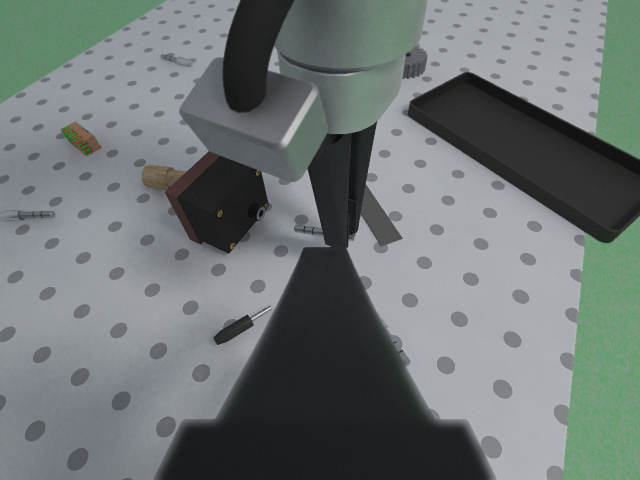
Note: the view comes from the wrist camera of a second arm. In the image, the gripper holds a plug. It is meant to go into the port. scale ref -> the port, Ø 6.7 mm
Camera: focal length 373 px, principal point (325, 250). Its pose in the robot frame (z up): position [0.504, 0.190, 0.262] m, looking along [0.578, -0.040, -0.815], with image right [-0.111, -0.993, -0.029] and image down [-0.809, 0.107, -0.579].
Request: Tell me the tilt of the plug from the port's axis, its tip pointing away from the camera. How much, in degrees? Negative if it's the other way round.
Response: +3
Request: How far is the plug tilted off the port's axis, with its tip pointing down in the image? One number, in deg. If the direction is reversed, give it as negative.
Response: +13
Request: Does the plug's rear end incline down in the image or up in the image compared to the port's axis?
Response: Up
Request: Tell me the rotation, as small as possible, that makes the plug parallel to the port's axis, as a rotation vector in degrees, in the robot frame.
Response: [8, -5, -9]
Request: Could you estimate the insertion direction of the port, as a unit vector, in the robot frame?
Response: [0.58, 0.82, 0.00]
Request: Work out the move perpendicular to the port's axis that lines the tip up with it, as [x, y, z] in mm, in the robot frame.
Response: [0.0, 0.0, 0.1]
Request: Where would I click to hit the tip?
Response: (295, 228)
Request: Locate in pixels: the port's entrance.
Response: (261, 213)
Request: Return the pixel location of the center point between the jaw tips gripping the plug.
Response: (341, 237)
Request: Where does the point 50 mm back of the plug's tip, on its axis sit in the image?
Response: (353, 237)
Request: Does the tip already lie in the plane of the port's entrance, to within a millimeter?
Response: No
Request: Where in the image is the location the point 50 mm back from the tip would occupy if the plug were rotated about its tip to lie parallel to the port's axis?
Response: (349, 251)
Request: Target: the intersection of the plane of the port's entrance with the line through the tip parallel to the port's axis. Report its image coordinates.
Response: (261, 213)
